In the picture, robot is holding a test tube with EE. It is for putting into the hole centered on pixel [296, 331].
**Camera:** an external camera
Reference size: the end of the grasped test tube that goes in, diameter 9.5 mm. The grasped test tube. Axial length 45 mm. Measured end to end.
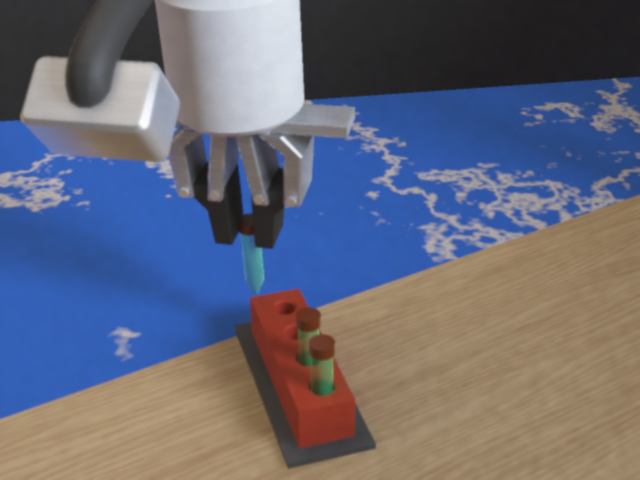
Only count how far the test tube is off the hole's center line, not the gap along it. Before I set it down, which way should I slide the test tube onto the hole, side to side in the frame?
Right

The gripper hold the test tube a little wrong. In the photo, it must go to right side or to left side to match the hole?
Right side

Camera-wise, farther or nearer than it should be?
Farther

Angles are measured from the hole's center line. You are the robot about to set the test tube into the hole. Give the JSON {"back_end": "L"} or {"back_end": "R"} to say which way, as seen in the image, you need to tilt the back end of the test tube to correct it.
{"back_end": "R"}

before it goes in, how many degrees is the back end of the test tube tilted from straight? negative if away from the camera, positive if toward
+2°

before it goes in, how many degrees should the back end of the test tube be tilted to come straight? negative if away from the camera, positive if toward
-2°
